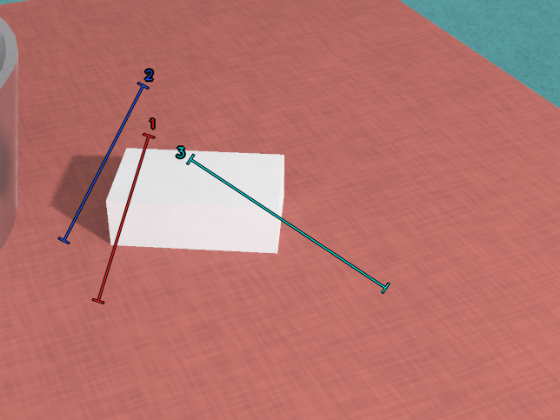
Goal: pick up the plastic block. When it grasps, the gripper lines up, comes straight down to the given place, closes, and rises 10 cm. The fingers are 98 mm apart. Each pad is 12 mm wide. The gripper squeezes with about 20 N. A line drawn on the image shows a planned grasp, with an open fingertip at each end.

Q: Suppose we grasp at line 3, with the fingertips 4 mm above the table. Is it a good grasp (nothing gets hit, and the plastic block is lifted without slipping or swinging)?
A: No.
